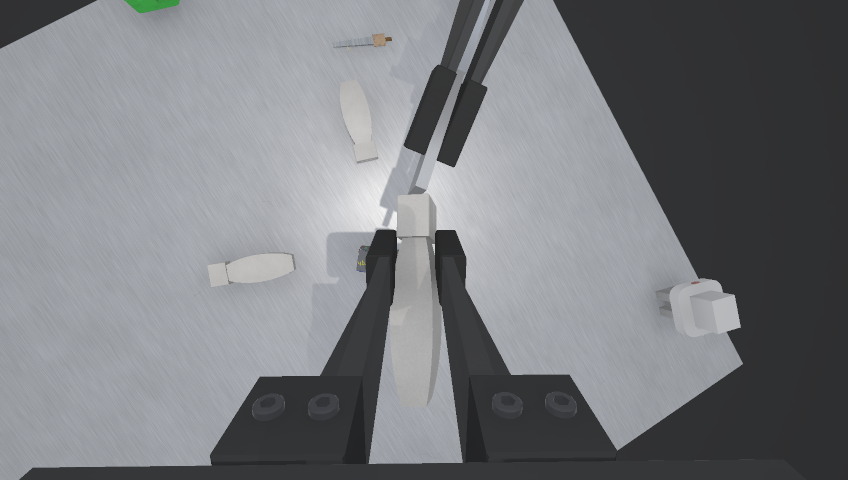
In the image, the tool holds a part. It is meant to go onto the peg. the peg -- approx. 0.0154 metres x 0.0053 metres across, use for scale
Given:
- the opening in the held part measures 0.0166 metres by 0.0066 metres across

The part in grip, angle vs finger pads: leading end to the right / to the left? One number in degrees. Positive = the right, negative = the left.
0
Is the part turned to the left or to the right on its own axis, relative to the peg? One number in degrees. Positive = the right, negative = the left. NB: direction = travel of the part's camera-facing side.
-25
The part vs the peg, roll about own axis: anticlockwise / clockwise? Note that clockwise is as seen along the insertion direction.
Anticlockwise
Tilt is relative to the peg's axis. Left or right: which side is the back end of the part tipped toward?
Right
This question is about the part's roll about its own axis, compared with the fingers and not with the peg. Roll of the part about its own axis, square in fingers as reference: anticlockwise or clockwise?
Anticlockwise
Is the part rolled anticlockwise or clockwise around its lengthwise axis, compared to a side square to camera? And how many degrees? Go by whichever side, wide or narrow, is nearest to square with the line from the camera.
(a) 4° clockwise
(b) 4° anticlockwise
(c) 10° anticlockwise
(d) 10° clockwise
c
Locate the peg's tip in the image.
(416, 192)
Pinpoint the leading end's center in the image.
(417, 201)
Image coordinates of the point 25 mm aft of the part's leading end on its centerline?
(417, 256)
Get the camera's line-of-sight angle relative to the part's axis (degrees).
75
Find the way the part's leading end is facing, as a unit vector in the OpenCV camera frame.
[0.00, -0.99, 0.15]
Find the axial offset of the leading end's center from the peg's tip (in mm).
3.8
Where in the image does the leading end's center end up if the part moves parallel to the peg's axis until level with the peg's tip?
(420, 193)
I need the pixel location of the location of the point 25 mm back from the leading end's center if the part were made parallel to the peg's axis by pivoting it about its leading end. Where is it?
(400, 253)
